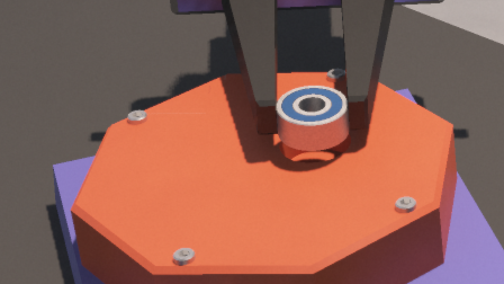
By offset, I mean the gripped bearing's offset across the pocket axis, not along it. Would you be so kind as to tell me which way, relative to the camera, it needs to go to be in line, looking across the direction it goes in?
Away from the camera
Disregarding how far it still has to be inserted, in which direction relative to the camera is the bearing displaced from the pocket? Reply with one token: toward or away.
toward
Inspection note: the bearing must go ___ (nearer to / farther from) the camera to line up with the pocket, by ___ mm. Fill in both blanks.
Farther from, 2.6 mm
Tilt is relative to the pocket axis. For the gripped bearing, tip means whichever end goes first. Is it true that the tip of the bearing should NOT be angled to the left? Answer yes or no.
yes
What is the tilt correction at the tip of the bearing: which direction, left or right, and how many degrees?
Right, 3°
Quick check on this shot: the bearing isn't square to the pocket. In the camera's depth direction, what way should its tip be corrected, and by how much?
Toward the camera, 3°
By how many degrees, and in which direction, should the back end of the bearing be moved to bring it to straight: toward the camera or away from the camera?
3°, away from the camera
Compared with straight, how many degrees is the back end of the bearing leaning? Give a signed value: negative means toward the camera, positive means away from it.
-3°
